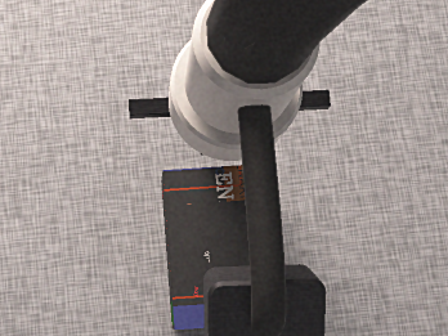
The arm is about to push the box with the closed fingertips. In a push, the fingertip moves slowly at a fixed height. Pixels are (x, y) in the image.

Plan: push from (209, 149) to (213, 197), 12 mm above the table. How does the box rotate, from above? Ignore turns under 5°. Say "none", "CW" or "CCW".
none
